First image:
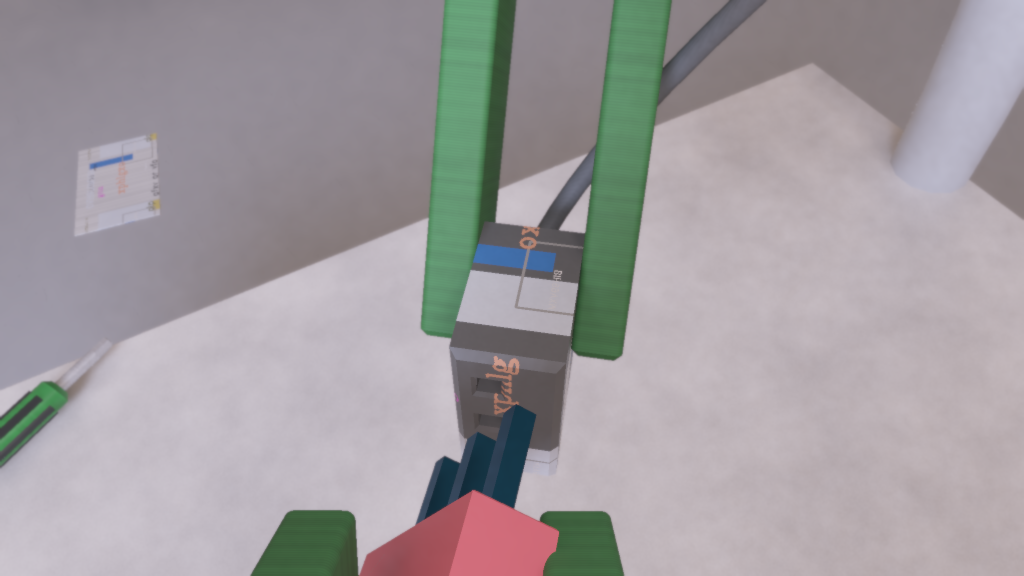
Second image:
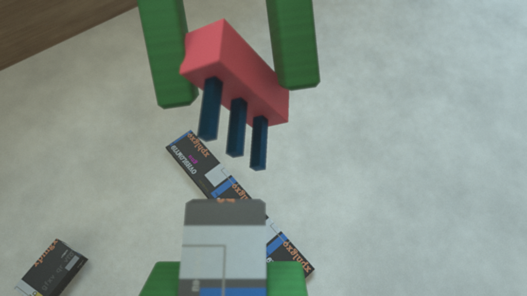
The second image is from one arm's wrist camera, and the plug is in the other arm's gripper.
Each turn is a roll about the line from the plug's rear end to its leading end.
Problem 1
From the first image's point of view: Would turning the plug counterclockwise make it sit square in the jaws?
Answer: Yes
